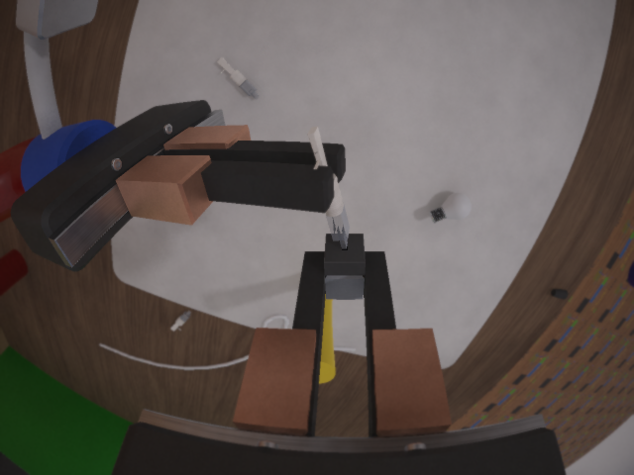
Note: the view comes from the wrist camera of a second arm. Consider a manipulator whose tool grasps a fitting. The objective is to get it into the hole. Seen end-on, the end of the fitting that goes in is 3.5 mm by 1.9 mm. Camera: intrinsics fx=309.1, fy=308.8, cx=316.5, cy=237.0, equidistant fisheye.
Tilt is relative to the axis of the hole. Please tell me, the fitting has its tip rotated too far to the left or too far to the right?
Too far to the right.
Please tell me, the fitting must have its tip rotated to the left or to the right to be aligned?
To the left.
